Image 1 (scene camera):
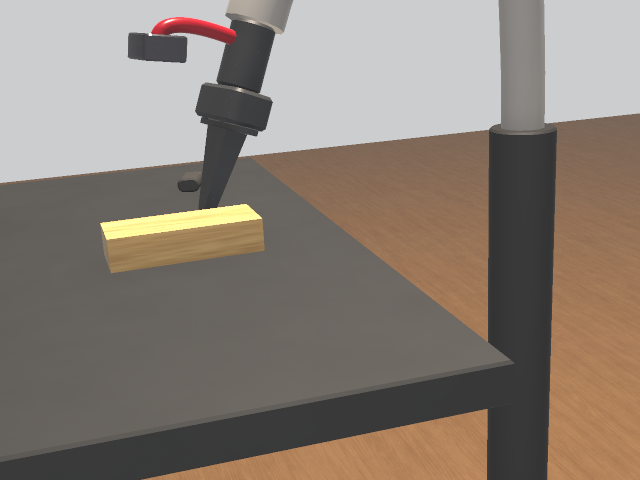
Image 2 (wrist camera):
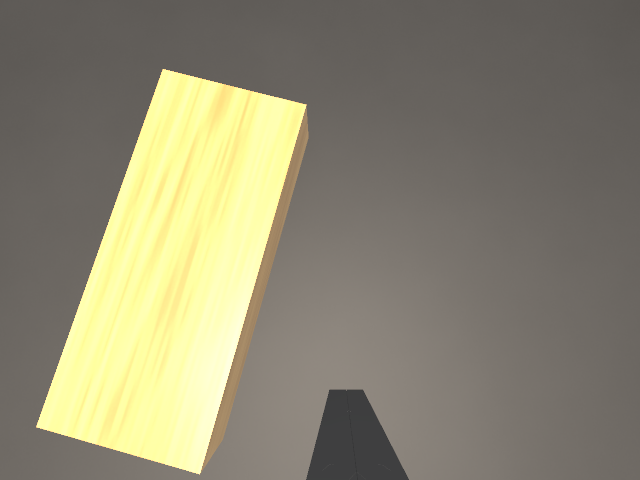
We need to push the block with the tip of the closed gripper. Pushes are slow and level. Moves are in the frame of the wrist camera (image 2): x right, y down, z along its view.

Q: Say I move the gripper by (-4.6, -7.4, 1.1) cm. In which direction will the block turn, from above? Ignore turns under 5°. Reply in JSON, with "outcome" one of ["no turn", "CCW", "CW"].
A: {"outcome": "CCW"}
